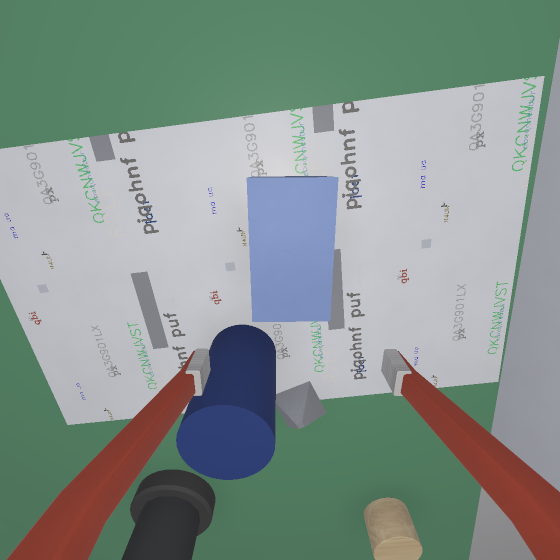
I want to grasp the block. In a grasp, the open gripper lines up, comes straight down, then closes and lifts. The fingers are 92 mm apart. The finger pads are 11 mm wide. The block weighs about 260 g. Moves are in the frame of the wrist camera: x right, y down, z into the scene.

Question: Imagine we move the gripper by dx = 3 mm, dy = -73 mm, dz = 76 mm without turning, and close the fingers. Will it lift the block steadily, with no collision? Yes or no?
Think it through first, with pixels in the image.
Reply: Open fingertips: (236, 241) and (353, 242)
Their height above the table: 10 mm
Way in: clear.
The fingers overlap it by 45 mm from their tips.
Width at the pads: 54 mm
Once gripped, the pads press on it head-on.
Weight: about 260 g
Center of mass: (290, 245), 1 mm horizontally from the middle of where it's gripped
The pads can hold that.
Answer: Yes

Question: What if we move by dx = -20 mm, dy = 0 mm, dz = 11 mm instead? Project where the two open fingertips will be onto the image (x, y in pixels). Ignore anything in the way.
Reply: (179, 354) and (340, 354)

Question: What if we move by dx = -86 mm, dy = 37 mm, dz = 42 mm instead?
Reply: (96, 397) and (233, 397)

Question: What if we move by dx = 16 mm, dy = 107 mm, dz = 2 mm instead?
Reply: (240, 558) and (411, 558)

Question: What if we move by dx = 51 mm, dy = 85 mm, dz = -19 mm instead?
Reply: (308, 552) and (503, 551)
